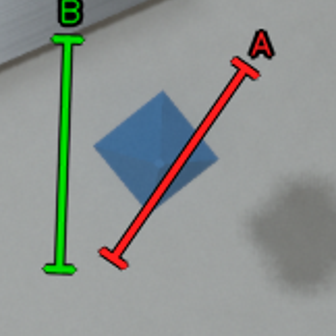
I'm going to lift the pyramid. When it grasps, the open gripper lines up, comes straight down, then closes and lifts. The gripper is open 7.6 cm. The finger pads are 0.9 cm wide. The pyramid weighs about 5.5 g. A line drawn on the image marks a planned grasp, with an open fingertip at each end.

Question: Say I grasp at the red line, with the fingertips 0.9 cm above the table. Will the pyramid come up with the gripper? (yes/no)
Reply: no
